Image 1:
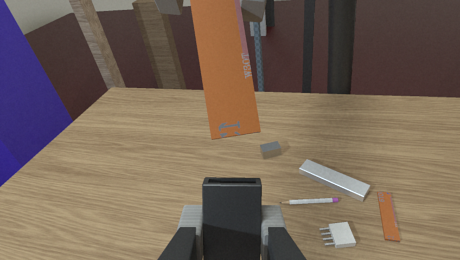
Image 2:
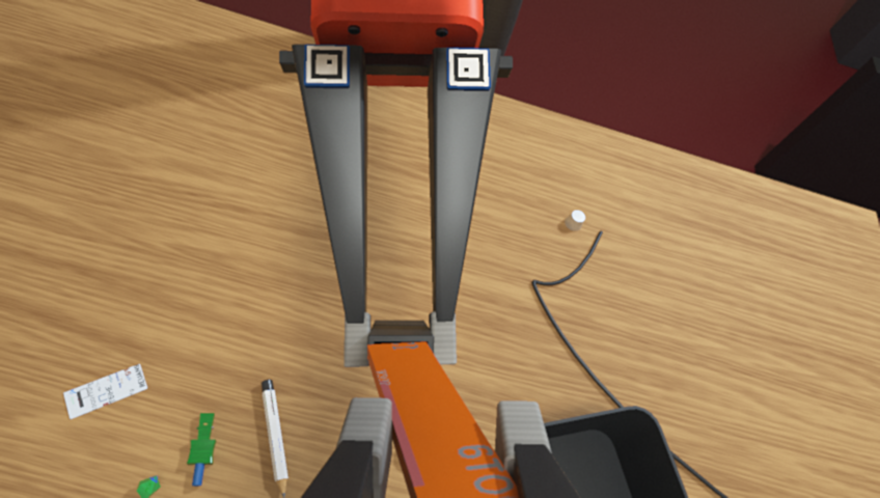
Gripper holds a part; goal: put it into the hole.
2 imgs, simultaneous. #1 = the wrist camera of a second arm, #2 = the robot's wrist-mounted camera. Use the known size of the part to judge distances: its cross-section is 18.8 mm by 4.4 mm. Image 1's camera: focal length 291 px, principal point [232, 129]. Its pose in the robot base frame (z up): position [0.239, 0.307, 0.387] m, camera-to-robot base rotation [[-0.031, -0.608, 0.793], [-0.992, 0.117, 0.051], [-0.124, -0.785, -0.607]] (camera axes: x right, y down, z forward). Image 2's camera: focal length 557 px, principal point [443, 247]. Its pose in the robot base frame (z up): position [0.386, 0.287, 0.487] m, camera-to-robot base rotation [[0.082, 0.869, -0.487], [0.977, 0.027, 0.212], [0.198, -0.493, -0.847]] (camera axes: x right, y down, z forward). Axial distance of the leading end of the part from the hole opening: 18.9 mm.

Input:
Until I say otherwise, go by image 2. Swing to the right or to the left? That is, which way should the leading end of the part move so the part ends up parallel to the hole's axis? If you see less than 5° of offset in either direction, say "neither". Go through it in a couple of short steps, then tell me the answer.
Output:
Leading end at [396, 349]
50 mm back along its center line: [431, 425]
If it were straight, that would be at [397, 379]
The difference has a component of 34.4 px to the right
At about 4.31 px/mm, that's 34.4 / 4.31 = 8.0 mm
Its back end leans asin(8.0 / 50) = 9° that way, so its leading end points to the left
Final answer: right
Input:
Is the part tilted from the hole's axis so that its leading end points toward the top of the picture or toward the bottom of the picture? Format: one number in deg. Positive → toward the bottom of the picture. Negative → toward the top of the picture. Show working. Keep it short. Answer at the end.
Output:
Leading end at [396, 349]
50 mm back along its center line: [431, 425]
If it were straight, that would be at [397, 379]
The difference has a component of 48.2 px toward the bottom of the picture
At about 4.35 px/mm, that's 48.2 / 4.35 = 11.1 mm
Its back end leans asin(11.1 / 50) = 13° that way, so its leading end points toward the top of the picture
Final answer: -13
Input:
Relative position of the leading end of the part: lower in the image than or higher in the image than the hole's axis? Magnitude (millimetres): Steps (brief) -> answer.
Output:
Leading end at [396, 349], hole at [401, 347]
Gap along the axis ≈ 18.9 mm
Pushed straight in, it lands at [396, 342]
Its miss has a component of 5.5 px toward the top of the picture
Scale that way ≈ 2.85 px/mm
Offset = 5.5 / 2.85 = 1.9 mm
Final answer: higher, 1.9 mm
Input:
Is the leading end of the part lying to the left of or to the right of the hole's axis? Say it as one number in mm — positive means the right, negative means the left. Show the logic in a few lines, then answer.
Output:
Leading end at [396, 349], hole at [401, 347]
Gap along the axis ≈ 18.9 mm
Pushed straight in, it lands at [396, 342]
Its miss has a component of 4.3 px to the left
Scale that way ≈ 2.84 px/mm
Offset = 4.3 / 2.84 = 1.5 mm
Final answer: -1.5
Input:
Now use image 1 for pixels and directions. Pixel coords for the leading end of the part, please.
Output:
[236, 135]
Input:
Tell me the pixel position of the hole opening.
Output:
[232, 180]
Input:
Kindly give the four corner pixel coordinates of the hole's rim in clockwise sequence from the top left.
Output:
[208, 178], [255, 179], [256, 183], [207, 182]
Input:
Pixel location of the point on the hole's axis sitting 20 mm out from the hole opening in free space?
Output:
[232, 132]
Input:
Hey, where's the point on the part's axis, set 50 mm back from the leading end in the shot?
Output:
[216, 9]
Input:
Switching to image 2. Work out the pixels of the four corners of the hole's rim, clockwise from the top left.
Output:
[373, 341], [428, 341], [428, 354], [373, 354]
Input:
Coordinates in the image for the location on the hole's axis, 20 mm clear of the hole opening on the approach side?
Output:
[401, 356]
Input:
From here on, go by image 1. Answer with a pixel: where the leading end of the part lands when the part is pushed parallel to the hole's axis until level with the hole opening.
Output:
[235, 182]
